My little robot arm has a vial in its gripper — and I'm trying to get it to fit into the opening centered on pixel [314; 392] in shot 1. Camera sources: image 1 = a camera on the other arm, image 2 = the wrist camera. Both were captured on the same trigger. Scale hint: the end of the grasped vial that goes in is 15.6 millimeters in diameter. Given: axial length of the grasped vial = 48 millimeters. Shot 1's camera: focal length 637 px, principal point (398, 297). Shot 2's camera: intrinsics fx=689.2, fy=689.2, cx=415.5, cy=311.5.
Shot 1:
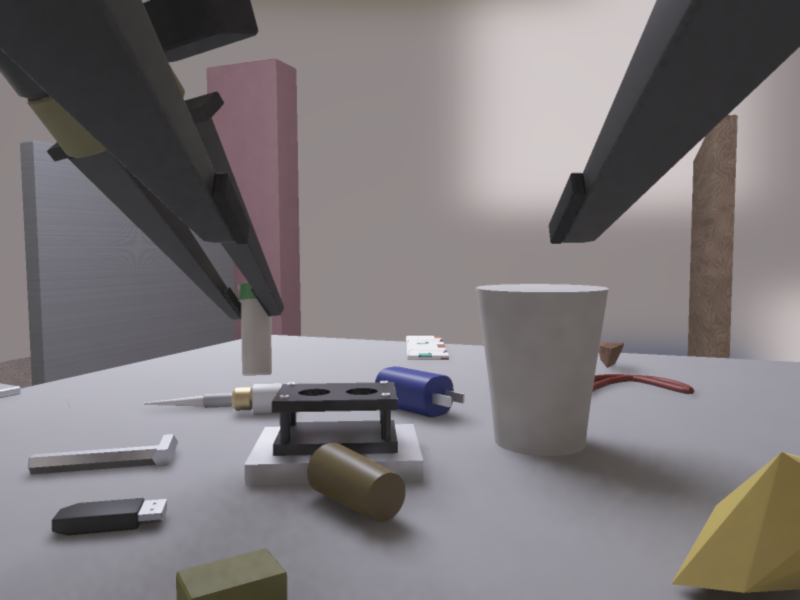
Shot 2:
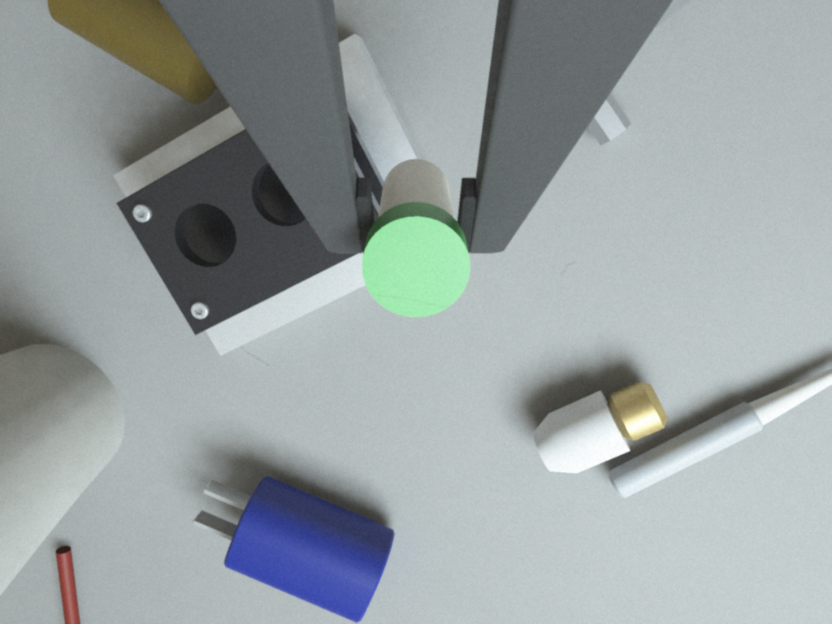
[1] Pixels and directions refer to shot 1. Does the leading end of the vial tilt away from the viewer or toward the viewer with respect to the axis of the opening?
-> toward
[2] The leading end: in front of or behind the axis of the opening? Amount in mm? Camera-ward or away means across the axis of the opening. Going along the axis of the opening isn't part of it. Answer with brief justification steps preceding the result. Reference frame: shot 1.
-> Shot 1: leading end at (257, 375), opening at (314, 392)
Shot 2: leading end at (415, 190), opening at (283, 193)
Let g be the gap along the axis, d the offset away from shot 1's camera, and s the offset to the right in shot 1
s ≈ -29.0 mm
In shot 1 it looks 9.8 mm out along the axis: 0.98 g + 0.22 d + 0.01 s = 9.8
In shot 2 it looks 9.4 mm across the axis (down is positive): 0.96 d + 0.27 s = 9.4
Solving: g = 6.3 mm, d = 17.9 mm
Final answer: behind, 17.9 mm
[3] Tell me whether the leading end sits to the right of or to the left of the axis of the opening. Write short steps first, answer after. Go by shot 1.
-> Leading end at (257, 375), opening at (314, 392)
Gap along the axis ≈ 6.3 mm
Pushed straight in, it lands at (257, 387)
Its miss has a component of 56.9 px to the left
Scale that way ≈ 1.96 px/mm
Offset = 56.9 / 1.96 = 29.0 mm
Final answer: left
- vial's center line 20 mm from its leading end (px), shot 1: (256, 337)
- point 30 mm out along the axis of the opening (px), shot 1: (313, 333)
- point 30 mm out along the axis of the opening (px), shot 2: (240, 208)
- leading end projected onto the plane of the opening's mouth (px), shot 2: (419, 188)
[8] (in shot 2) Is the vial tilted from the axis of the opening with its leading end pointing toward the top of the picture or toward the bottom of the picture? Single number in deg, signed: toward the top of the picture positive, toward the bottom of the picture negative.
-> 10
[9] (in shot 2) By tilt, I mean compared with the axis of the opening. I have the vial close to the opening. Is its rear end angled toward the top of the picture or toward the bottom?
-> Bottom
